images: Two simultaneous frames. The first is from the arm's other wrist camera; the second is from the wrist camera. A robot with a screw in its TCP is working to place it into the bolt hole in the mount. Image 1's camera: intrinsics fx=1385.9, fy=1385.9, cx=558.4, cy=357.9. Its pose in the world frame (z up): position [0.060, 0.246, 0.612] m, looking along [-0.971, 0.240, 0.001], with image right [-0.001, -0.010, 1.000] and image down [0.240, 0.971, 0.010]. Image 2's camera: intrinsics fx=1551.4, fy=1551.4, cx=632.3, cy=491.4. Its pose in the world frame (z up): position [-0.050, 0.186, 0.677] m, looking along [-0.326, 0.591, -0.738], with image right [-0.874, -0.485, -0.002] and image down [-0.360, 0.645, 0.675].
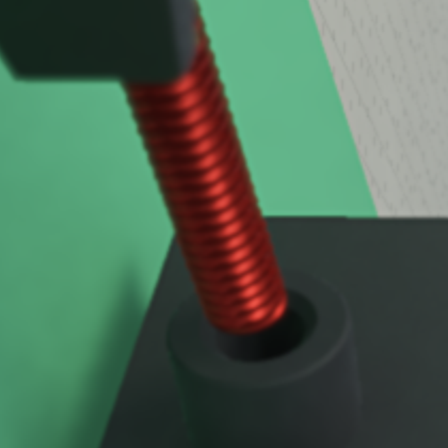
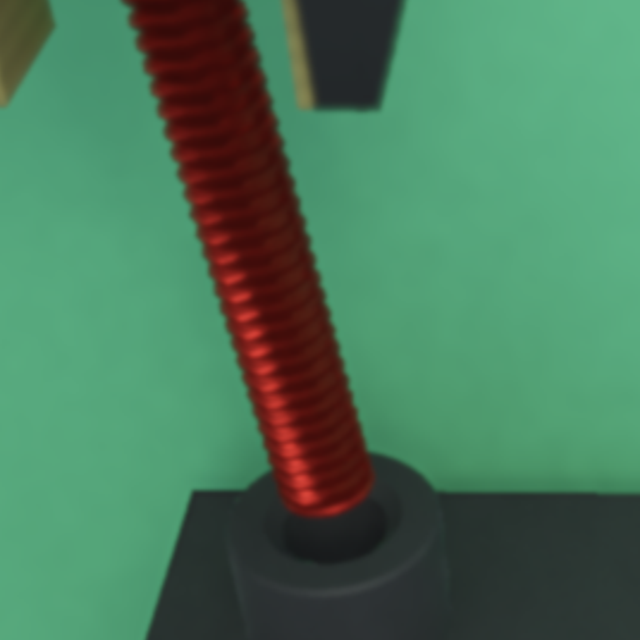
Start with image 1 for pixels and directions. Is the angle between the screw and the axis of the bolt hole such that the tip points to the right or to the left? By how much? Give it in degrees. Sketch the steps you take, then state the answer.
Tip at (246, 306)
20 mm back along its center line: (193, 145)
If it were straight, that would be at (213, 128)
The difference has a component of 22.8 px to the left
At about 12.02 px/mm, that's 22.8 / 12.02 = 1.9 mm
Its tail end leans asin(1.9 / 20) = 5° that way, so its tip points to the right
Answer: 5 degrees right
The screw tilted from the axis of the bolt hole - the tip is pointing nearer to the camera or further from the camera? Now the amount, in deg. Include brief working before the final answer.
If it were straight, the screw would be seen about 51° from end-on
It's seen about 46° from end-on
Its tail end leans 51 - 46 = 5° nearer to the camera, so its tip points further from the camera
Answer: 5 degrees further
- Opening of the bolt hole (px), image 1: (258, 323)
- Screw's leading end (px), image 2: (328, 489)
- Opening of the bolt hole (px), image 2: (333, 516)
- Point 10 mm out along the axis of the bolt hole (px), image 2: (317, 423)
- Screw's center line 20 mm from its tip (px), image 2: (266, 279)
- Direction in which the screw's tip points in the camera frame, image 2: [0.11, 0.78, 0.62]
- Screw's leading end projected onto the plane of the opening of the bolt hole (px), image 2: (332, 509)
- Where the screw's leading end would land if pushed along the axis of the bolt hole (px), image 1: (250, 324)
